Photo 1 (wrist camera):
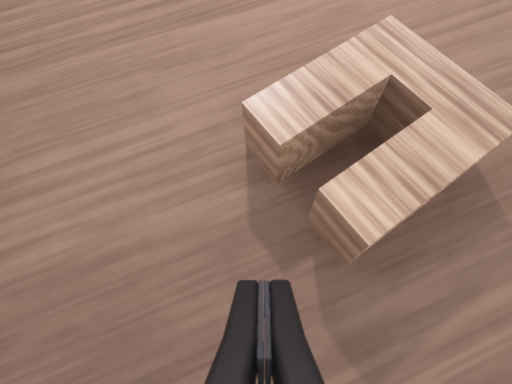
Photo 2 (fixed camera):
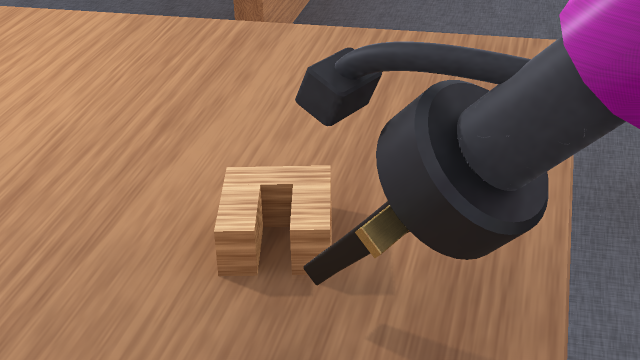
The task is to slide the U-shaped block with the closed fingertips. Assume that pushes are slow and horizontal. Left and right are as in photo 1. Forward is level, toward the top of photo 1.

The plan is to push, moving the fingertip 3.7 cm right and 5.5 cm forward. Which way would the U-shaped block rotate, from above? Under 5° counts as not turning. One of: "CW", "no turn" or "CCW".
no turn

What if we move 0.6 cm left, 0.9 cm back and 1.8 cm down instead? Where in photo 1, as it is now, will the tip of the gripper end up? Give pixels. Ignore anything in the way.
[248, 330]
